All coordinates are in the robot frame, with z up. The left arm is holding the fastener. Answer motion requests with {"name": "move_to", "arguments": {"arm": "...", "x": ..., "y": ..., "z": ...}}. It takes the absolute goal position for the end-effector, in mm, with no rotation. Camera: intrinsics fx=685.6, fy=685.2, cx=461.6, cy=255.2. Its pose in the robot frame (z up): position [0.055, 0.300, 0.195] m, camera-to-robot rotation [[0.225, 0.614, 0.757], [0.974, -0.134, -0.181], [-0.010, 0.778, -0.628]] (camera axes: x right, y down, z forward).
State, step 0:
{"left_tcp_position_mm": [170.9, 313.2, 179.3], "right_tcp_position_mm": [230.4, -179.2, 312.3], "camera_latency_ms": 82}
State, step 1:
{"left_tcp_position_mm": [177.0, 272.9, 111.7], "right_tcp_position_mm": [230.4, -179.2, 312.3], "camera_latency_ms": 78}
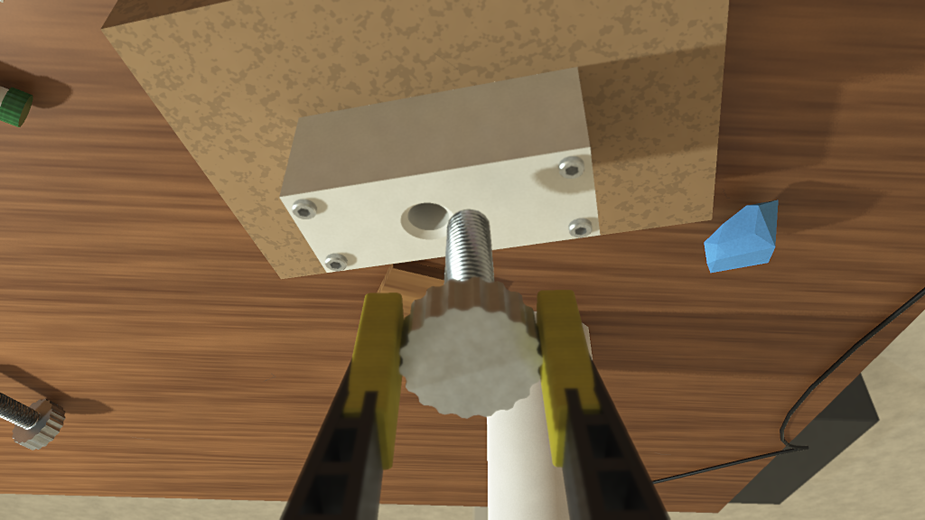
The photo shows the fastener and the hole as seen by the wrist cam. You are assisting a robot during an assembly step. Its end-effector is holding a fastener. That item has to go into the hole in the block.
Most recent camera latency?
78 ms
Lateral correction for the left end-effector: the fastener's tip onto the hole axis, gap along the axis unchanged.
{"name": "move_to", "arguments": {"arm": "left", "x": 186.2, "y": 258.6, "z": 111.7}}
